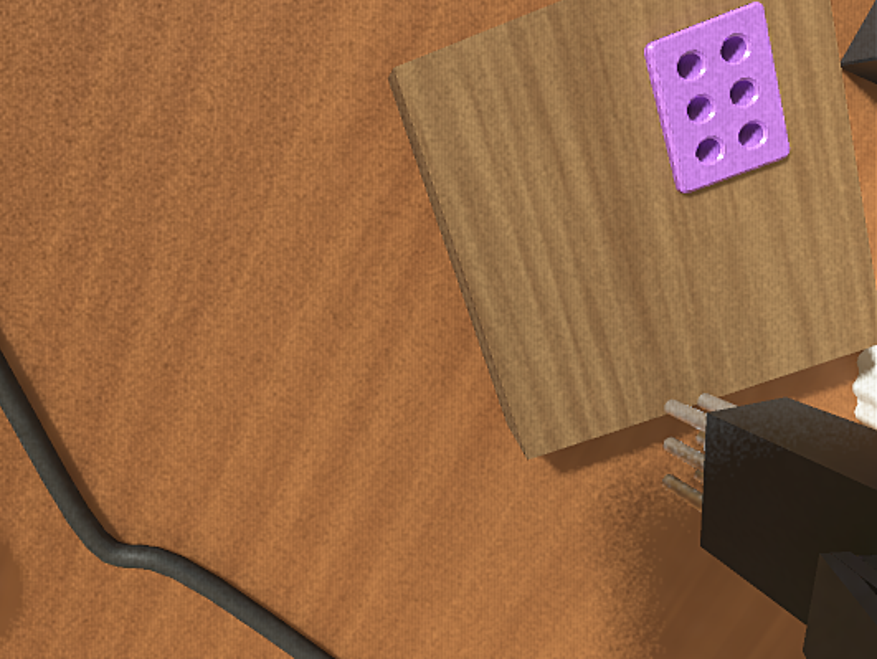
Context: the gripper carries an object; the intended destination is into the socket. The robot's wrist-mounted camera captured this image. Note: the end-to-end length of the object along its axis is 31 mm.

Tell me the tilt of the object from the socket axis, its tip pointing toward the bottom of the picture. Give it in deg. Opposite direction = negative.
9

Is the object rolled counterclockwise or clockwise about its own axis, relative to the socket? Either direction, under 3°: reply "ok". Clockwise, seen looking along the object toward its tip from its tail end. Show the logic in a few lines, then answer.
Across its tip, its midline runs from (684, 482) to (687, 398)
Matched to the socket, that would run from (695, 477) to (676, 402)
So it's rolled about 18° clockwise
=> Clockwise

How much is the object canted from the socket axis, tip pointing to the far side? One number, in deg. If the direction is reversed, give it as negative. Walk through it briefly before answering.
Tip at (686, 440)
10 mm back along its center line: (766, 484)
If it were straight, that would be at (745, 492)
The difference has a component of 16.5 px to the far side
At about 8.53 px/mm, that's 16.5 / 8.53 = 1.9 mm
Its tail end leans asin(1.9 / 10) = 11° that way, so its tip points to the near side
=> -11

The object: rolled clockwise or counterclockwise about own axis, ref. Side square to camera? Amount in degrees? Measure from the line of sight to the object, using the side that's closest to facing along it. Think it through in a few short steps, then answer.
Across its tip, its midline runs from (684, 482) to (687, 398)
Square to the camera, that would run from (664, 480) to (707, 401)
So it's rolled about 33° counterclockwise
=> 33° counterclockwise

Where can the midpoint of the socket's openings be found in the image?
(722, 101)

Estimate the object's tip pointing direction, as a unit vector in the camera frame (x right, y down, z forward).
[-0.23, -0.13, 0.96]

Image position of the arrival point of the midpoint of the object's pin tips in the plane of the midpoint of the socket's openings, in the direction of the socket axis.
(671, 428)
